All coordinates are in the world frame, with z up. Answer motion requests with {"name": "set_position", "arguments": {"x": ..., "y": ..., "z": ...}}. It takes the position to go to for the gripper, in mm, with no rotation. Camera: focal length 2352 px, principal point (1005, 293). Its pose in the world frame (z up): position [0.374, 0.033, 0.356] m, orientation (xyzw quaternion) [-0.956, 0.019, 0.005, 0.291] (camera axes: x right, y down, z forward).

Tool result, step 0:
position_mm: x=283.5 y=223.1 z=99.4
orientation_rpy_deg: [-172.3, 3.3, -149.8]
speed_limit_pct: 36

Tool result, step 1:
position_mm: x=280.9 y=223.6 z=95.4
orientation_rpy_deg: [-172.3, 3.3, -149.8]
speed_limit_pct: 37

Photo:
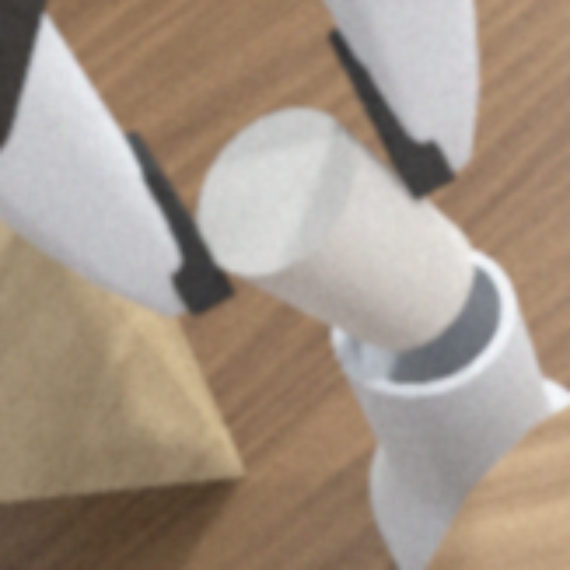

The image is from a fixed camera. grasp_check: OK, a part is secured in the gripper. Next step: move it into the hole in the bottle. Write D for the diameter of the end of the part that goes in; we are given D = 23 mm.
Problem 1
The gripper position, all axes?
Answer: x=280.9 y=223.6 z=95.4
